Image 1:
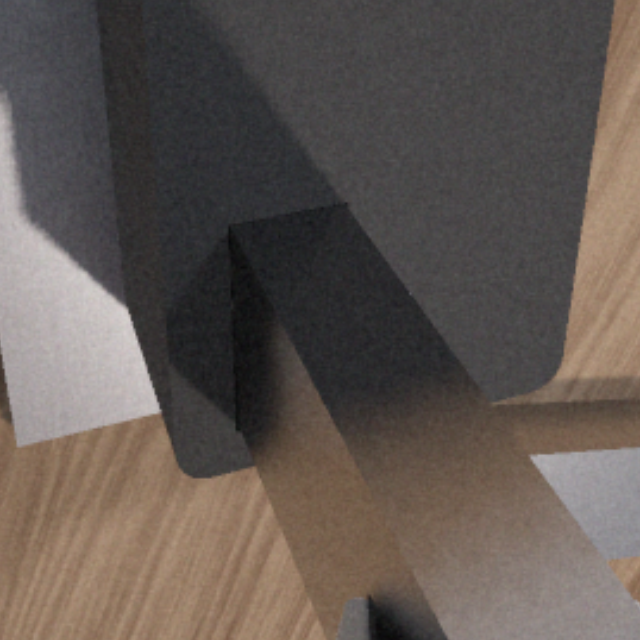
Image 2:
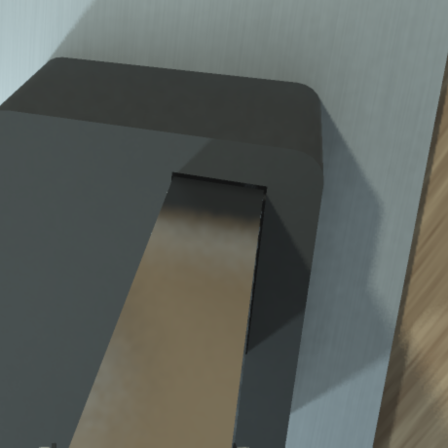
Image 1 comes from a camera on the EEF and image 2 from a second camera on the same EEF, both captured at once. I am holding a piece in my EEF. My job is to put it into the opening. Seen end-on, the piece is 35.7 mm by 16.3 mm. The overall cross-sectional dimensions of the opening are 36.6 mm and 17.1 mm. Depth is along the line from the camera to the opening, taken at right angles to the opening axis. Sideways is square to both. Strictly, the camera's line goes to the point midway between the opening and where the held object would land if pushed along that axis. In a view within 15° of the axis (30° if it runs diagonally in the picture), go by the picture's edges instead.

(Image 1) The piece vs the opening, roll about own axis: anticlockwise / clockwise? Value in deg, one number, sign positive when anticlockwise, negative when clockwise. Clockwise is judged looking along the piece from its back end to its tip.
0
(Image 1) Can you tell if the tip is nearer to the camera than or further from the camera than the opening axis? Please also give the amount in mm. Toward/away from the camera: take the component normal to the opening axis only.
0.4 mm nearer
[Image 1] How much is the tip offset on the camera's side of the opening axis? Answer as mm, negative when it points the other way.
0.4
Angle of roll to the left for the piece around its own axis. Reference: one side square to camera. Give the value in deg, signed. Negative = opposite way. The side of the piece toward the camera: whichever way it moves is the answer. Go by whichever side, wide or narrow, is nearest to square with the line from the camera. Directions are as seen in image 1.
-21
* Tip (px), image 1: [290, 320]
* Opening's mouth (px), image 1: [289, 321]
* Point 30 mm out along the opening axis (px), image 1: [372, 475]
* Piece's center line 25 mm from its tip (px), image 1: [357, 444]
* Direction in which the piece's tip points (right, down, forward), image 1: [-0.33, -0.42, 0.84]
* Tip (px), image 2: [210, 267]
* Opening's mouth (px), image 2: [210, 264]
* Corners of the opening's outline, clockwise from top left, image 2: [171, 171], [267, 186], [247, 354], [159, 334]
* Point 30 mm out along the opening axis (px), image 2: [188, 361]
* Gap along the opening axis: 0.2 mm
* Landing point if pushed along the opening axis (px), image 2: [210, 266]
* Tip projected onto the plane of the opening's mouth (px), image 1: [289, 319]
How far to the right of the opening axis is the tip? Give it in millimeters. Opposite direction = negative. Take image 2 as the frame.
0.1
